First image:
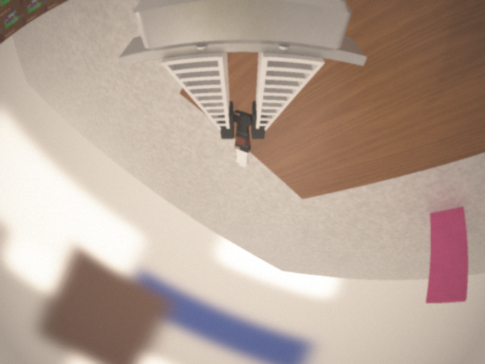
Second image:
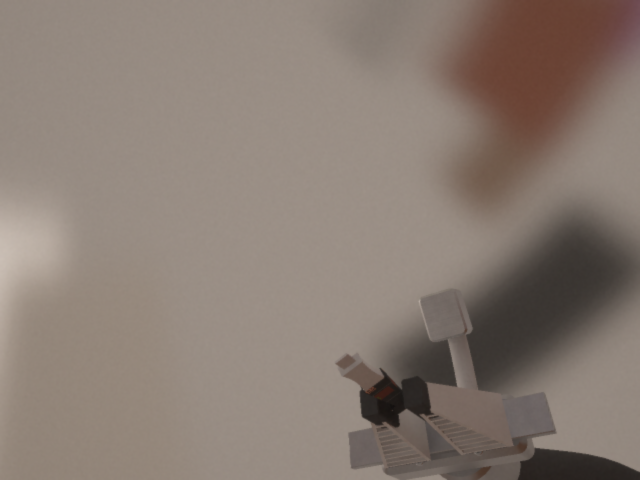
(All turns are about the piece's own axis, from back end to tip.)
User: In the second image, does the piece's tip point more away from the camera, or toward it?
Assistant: toward

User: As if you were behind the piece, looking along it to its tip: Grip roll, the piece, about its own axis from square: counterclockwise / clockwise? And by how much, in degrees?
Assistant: clockwise, 23°
